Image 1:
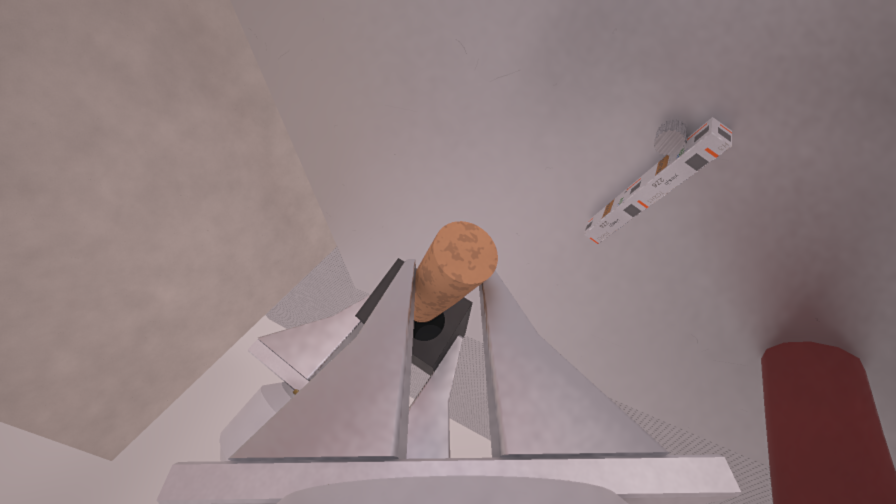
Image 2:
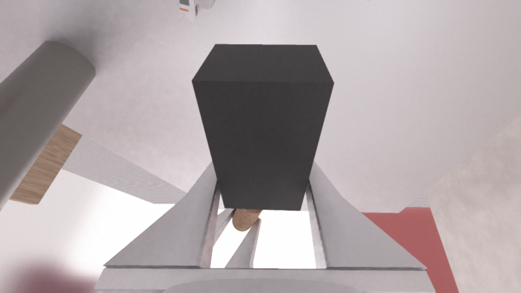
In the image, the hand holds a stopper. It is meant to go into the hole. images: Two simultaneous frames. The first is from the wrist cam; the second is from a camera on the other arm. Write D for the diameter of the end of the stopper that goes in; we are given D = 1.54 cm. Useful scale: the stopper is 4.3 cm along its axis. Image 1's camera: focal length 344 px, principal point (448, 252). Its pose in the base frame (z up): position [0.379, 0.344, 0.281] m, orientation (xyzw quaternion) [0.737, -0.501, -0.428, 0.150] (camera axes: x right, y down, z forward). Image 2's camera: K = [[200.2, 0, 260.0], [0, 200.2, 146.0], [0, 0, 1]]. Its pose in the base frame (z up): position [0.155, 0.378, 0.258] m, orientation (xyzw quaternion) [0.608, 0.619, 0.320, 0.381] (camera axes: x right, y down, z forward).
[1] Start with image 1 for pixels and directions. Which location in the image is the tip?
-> (421, 303)
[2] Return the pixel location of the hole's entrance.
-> (424, 320)
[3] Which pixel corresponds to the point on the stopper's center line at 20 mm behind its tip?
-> (438, 283)
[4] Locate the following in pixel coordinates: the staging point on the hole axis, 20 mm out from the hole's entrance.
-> (421, 306)
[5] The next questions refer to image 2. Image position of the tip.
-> (254, 202)
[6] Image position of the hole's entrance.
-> (251, 186)
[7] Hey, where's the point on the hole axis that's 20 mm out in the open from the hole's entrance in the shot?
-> (252, 206)
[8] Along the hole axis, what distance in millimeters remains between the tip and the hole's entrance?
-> 18 mm
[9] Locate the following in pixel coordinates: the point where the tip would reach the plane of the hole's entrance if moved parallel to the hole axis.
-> (253, 184)
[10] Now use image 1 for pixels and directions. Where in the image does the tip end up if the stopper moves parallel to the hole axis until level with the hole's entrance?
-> (424, 315)
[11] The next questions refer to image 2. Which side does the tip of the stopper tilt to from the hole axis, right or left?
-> right
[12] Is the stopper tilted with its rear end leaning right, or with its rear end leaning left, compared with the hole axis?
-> left
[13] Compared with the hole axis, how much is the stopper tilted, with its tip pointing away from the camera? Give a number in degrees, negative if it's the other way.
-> -12.6
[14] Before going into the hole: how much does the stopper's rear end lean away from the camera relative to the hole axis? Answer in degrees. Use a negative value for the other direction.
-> 12.6
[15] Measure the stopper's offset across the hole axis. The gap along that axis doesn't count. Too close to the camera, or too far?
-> Too far.
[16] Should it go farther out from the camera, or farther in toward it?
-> Farther in toward the camera, 1 mm.
